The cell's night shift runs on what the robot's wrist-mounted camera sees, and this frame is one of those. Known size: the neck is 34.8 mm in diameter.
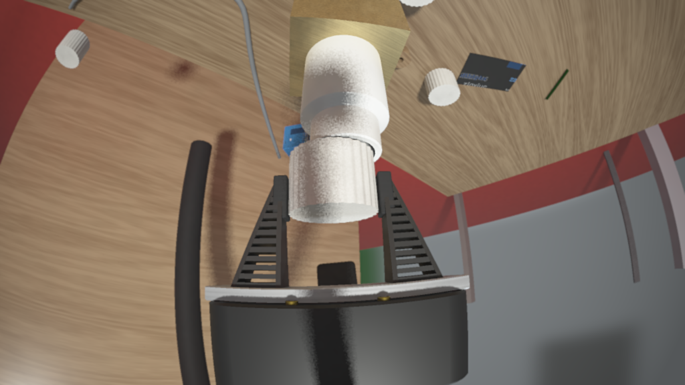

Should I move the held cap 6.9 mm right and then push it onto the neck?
Not yet. Tilt the held cap's rear end 4° toward the camera, pivoting on its leading end. Then make that move, and slide it straight on.
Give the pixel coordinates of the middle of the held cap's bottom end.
(331,157)
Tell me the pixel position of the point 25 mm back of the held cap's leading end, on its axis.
(333,208)
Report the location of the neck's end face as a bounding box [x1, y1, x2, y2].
[311, 135, 380, 169]
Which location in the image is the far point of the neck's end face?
(345,169)
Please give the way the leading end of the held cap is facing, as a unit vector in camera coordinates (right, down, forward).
[-0.05, -0.95, 0.30]
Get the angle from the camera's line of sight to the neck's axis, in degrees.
60°
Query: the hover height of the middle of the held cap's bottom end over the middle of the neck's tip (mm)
1.6 mm
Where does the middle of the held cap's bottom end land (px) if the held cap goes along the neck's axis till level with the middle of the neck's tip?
(331,154)
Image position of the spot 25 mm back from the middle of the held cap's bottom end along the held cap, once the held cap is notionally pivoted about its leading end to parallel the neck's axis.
(331,207)
